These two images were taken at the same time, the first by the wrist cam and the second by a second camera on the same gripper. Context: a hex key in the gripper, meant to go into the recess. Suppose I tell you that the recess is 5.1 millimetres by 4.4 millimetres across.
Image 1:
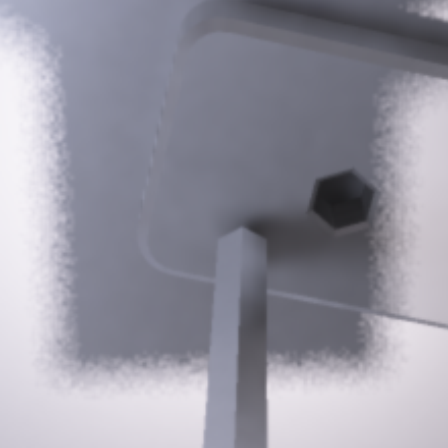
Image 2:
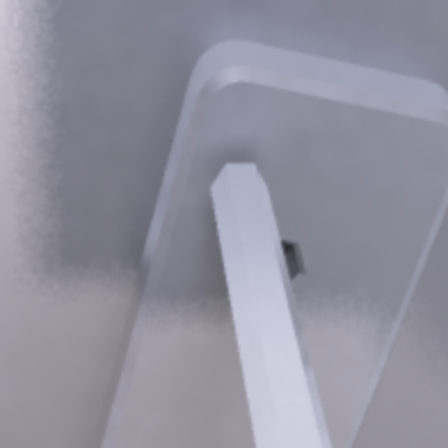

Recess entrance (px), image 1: (343,203)
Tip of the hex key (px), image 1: (242,250)
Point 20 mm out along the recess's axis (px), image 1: (367,326)
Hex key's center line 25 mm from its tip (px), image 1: (236,426)
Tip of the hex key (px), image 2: (238,186)
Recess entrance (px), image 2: (270,268)
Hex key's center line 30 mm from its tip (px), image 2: (279,379)
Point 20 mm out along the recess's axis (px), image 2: (298,398)
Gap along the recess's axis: 1.8 mm
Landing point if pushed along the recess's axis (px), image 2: (236,176)
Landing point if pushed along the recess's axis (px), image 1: (242,241)
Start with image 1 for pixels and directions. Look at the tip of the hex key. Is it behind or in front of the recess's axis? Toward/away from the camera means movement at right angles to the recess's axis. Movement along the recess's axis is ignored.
Behind
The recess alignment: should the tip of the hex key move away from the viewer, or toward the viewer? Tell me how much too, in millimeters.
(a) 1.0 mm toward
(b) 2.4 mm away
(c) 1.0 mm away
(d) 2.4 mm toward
d
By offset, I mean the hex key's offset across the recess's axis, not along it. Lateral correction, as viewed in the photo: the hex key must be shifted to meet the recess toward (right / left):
Right
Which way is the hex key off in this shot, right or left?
It's off to the left.
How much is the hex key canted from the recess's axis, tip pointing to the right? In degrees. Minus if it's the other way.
1.4
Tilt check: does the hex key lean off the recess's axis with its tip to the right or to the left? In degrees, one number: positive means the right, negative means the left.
1.4
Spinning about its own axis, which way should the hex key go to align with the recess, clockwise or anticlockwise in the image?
It should go clockwise.
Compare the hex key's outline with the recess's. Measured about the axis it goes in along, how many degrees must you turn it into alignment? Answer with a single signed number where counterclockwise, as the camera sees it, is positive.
-13.2 degrees
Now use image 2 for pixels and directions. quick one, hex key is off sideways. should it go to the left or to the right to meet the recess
to the right
